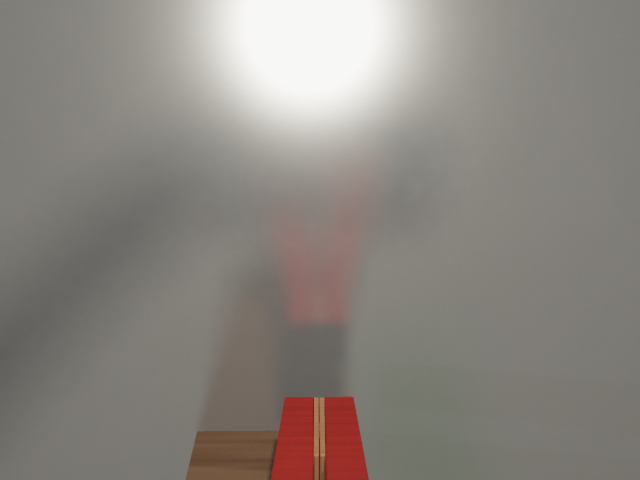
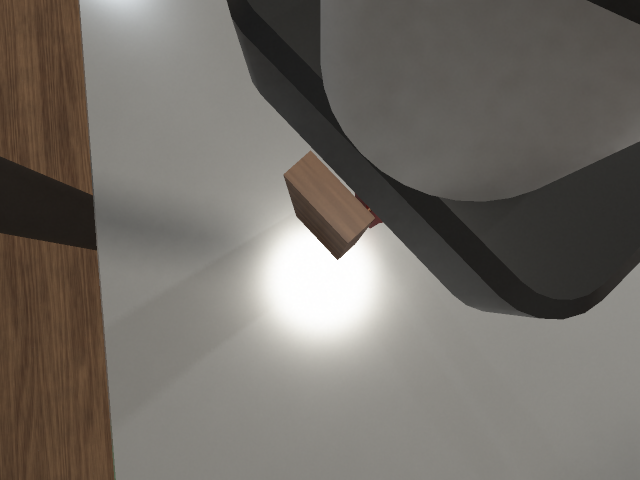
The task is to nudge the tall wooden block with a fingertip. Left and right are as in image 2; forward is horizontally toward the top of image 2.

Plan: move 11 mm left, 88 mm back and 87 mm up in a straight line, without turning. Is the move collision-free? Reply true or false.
false
